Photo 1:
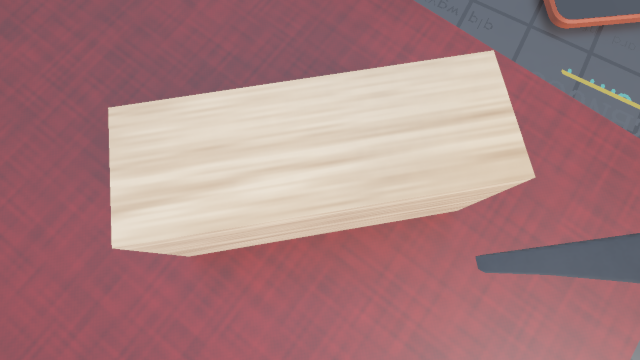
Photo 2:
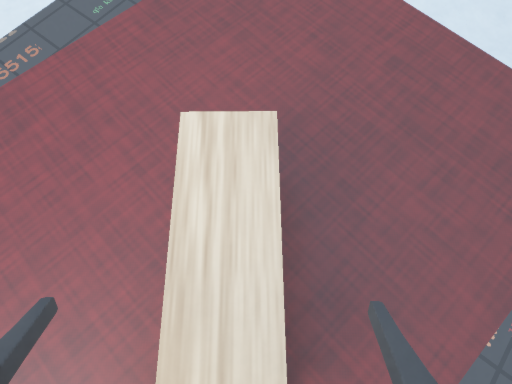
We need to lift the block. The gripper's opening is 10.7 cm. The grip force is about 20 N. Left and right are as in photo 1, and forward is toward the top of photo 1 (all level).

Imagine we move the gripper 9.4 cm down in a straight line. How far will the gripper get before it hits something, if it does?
All the way
